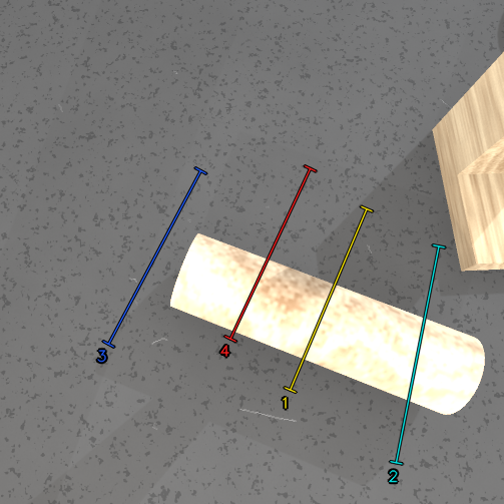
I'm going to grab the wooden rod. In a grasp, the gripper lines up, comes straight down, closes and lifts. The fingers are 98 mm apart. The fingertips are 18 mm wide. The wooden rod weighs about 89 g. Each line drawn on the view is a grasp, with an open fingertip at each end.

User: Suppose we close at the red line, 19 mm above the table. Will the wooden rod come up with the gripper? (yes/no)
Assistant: yes
